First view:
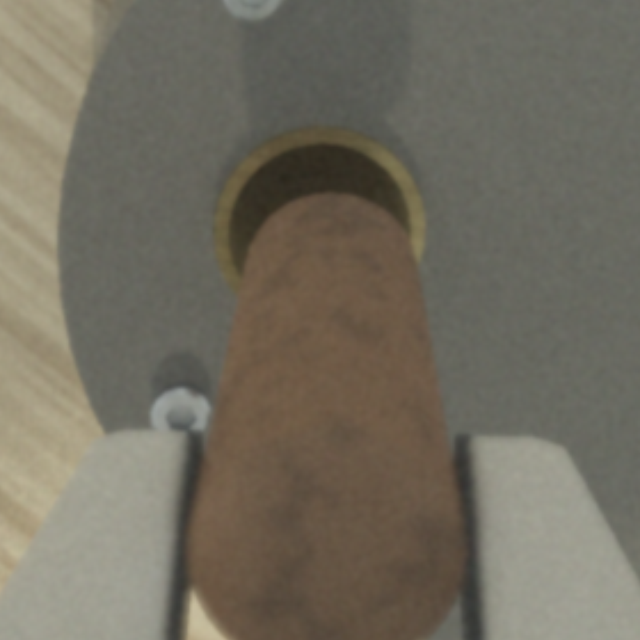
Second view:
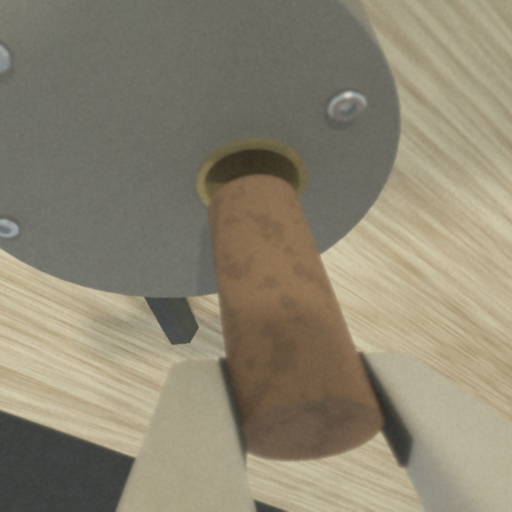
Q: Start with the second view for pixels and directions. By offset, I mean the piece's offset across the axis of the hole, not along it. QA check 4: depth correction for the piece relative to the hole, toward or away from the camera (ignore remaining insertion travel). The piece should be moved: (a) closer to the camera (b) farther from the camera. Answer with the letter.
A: b
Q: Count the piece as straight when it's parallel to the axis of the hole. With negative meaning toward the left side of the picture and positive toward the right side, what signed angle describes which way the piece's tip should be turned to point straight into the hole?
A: +5.6°
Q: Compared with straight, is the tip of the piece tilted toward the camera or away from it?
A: The tip is tilted 2.0° away from the camera.
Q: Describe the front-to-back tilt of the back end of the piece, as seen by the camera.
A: Leaning toward the camera
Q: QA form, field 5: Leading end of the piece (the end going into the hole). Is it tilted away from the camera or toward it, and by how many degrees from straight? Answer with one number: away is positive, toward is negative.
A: 2.0°
